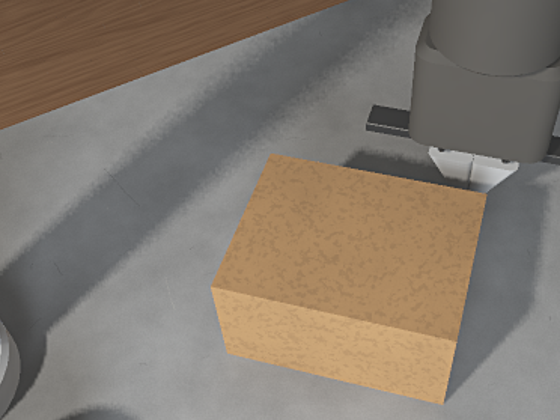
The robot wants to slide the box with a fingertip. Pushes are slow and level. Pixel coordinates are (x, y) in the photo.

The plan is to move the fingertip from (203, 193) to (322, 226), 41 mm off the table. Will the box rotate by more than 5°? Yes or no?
Yes
